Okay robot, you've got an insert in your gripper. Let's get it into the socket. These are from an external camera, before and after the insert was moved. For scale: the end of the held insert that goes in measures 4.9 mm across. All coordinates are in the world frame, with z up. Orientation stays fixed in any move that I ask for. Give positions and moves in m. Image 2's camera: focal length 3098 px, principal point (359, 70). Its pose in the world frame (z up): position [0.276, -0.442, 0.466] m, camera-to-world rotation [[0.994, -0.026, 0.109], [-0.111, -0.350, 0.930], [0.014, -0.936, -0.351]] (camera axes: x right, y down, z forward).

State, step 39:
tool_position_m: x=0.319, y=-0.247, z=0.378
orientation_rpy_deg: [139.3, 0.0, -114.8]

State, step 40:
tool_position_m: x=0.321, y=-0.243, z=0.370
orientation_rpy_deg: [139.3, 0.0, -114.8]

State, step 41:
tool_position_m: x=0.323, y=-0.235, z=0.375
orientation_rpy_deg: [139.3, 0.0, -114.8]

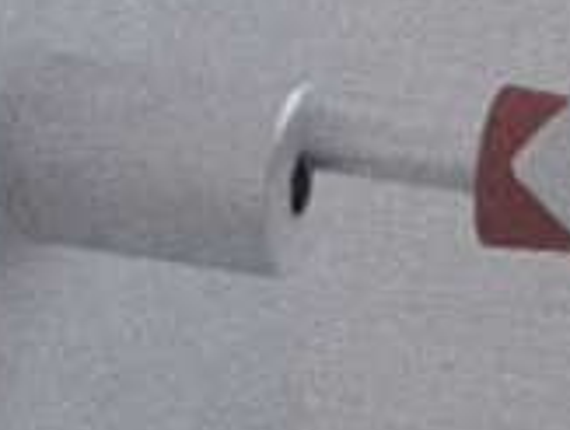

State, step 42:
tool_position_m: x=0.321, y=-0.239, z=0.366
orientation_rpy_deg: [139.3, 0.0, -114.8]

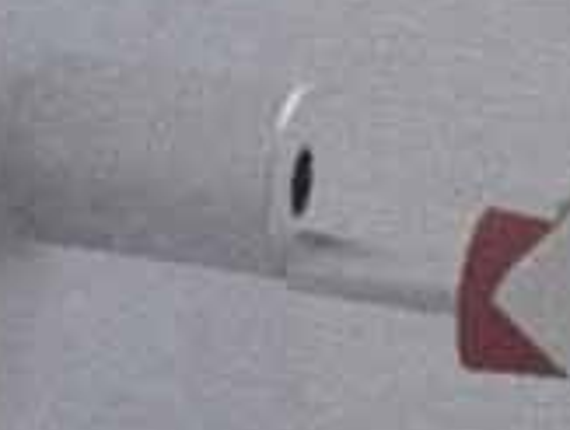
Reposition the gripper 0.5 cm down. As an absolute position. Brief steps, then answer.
Now at x=0.321, y=-0.239, z=0.366
Move by x=0.000, y=0.000, z=-0.005
x: 0.321 + 0.000 = 0.321
y: -0.239 + 0.000 = -0.239
z: 0.366 - 0.005 = 0.361
Answer: x=0.321, y=-0.239, z=0.361
